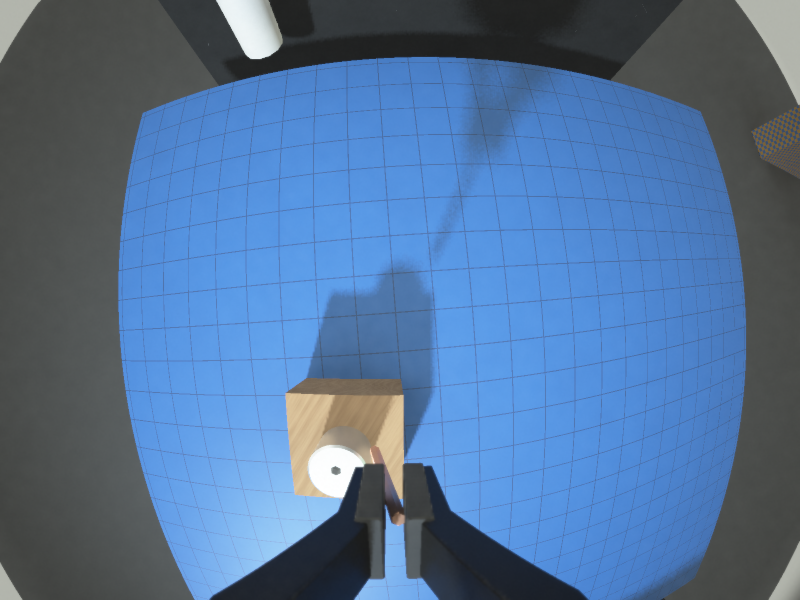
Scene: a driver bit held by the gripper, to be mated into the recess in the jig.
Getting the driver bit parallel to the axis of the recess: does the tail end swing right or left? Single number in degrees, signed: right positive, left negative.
-7
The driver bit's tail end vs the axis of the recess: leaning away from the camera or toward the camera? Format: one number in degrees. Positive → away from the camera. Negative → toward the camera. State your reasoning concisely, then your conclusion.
Tip at (374, 449)
50 mm back along its center line: (387, 488)
If it were straight, that would be at (368, 499)
The difference has a component of 14.6 px toward the camera
At about 2.21 px/mm, that's 14.6 / 2.21 = 6.6 mm
Its tail end leans asin(6.6 / 50) = 8° that way, so its tip points away from the camera
Final answer: -8
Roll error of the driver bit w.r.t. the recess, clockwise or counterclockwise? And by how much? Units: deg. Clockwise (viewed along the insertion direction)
Hard to tell from this view: probably between 14° clockwise and 16° counterclockwise. I'd look again from closer, or from another side.
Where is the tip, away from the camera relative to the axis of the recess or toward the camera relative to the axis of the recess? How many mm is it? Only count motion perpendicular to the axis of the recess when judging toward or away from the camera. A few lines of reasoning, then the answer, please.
Tip at (374, 449), recess at (335, 470)
Gap along the axis ≈ 2.9 mm
Pushed straight in, it lands at (374, 447)
Its miss has a component of 32.2 px toward the camera
Scale that way ≈ 1.64 px/mm
Offset = 32.2 / 1.64 = 19.6 mm
Final answer: Toward, 19.6 mm
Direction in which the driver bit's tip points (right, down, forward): [-0.17, 0.15, 0.97]
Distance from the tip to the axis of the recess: 25.8 mm
